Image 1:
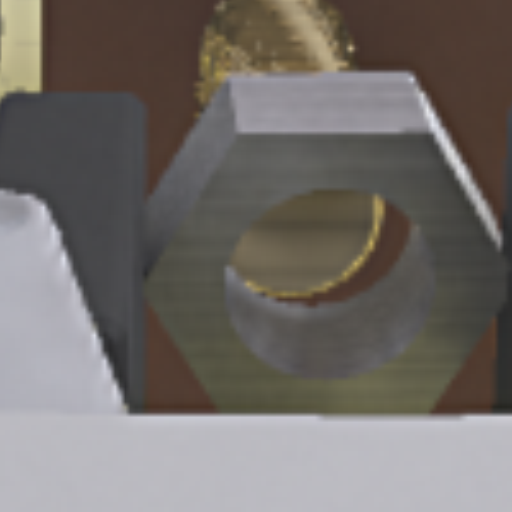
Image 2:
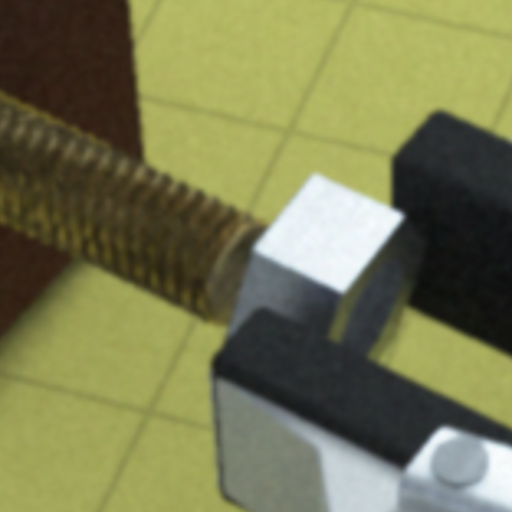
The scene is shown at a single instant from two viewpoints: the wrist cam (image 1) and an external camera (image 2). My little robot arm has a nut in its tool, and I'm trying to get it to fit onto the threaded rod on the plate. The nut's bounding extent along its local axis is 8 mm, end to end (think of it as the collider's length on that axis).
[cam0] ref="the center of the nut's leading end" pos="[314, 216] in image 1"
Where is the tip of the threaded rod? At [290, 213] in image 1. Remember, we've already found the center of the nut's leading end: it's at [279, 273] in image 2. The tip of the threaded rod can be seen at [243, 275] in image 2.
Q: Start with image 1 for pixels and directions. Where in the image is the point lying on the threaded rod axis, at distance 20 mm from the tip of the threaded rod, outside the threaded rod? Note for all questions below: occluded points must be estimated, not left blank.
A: [304, 363]
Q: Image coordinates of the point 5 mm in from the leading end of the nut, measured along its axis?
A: [323, 256]
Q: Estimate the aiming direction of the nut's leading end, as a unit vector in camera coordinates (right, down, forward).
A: [-0.06, -0.30, 0.95]
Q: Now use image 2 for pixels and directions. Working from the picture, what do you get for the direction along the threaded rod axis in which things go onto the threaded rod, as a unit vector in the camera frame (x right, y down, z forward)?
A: [-0.80, -0.43, 0.43]
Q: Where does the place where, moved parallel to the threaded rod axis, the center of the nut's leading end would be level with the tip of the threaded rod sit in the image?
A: [251, 260]
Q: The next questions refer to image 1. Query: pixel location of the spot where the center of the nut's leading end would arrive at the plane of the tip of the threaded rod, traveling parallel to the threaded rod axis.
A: [312, 198]
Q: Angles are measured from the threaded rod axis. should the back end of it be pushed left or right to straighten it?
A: left
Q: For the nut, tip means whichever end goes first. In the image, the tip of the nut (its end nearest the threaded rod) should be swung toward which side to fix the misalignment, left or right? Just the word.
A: right
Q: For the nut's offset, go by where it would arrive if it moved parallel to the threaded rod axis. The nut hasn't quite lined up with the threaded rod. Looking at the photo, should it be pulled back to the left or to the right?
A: It should be pulled back to the left.
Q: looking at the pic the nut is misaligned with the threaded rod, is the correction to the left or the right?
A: to the left
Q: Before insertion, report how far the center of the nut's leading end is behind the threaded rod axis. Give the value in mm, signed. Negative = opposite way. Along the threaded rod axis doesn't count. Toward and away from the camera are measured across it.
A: -1
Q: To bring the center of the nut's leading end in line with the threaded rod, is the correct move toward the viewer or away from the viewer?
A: away
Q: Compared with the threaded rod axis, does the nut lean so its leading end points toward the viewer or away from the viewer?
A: toward
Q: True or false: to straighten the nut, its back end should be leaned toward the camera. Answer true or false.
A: true
